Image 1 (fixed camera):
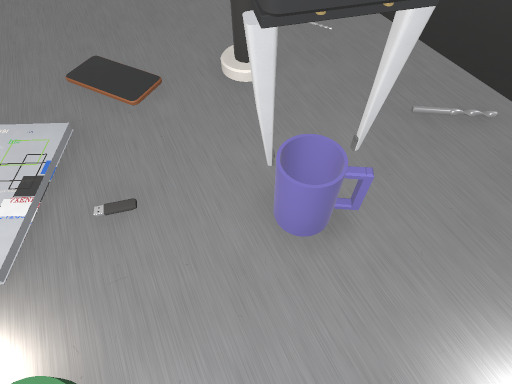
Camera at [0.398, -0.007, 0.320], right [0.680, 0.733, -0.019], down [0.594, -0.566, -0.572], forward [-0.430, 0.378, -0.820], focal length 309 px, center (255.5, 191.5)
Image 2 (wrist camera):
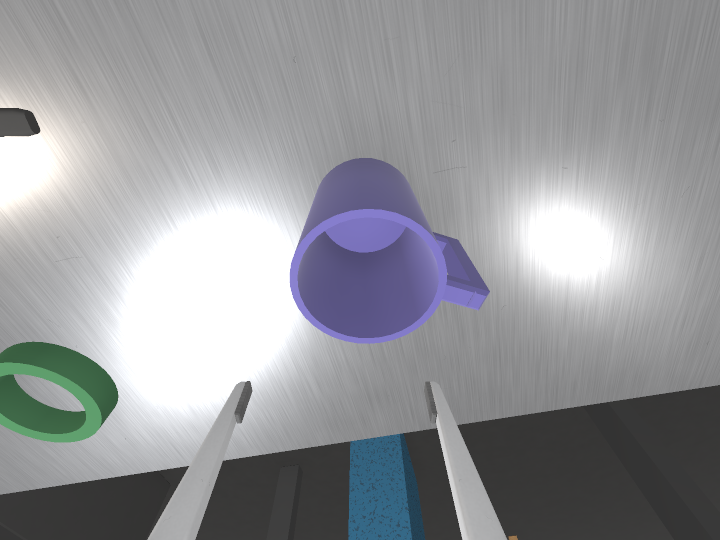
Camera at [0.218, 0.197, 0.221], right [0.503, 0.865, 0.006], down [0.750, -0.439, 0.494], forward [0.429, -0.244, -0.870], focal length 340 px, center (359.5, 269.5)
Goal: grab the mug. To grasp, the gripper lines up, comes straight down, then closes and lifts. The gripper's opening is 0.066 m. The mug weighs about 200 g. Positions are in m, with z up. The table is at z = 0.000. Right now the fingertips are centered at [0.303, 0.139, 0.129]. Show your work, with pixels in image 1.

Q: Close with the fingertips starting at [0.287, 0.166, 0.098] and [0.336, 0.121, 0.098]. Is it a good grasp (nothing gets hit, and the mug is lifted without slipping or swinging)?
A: Open fingertips: [314, 154] and [323, 214]
Their height above the table: 0.098 m
Way in: clear.
Between the pads: nothing. They close 0.002 m short of it.
Answer: No.
